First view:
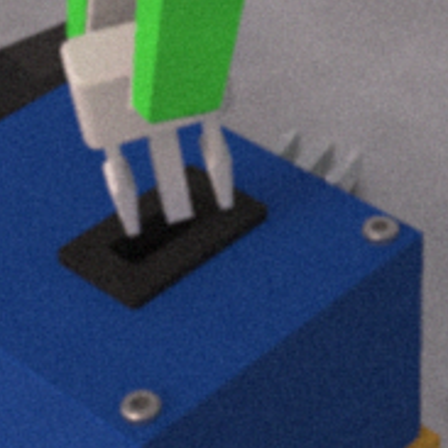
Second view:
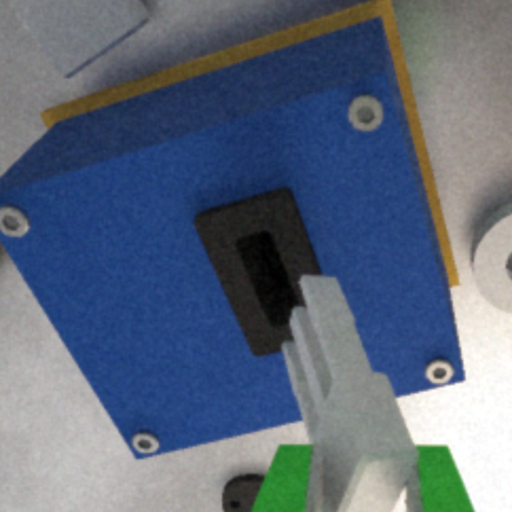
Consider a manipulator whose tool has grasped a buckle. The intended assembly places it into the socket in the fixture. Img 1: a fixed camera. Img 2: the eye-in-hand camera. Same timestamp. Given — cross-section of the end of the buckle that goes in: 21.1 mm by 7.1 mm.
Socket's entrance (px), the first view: [163, 227]
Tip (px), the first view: [175, 204]
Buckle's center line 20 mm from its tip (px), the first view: [162, 140]
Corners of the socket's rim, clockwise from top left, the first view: [104, 247], [190, 190], [221, 208], [135, 266]
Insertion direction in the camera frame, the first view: [0.05, 0.84, 0.54]
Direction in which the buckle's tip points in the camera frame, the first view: [0.09, 0.61, 0.78]
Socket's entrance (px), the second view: [270, 280]
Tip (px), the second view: [308, 314]
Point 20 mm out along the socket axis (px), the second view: [260, 329]
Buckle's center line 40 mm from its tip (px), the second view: [359, 467]
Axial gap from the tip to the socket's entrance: 11.7 mm
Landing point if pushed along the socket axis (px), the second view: [311, 286]
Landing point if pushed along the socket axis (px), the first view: [179, 255]

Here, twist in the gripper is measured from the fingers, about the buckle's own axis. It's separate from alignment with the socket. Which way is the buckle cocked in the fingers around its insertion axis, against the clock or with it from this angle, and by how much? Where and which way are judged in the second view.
With the clock, 17°

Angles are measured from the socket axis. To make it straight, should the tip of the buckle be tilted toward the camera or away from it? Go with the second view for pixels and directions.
The tip should be tilted 9° away from the camera.

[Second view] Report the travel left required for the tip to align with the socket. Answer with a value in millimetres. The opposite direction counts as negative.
8.7

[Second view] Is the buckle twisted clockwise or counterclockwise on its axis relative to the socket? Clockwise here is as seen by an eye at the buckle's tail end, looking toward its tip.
Clockwise

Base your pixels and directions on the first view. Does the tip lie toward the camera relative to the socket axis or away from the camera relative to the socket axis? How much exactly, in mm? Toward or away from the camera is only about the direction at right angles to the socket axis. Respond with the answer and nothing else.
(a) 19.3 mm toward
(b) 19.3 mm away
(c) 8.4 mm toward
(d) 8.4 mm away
c

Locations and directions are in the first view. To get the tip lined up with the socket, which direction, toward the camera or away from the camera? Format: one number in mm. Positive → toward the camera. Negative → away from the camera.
-8.4

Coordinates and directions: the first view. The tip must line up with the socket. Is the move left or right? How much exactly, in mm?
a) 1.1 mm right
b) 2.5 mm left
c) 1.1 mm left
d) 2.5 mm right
b
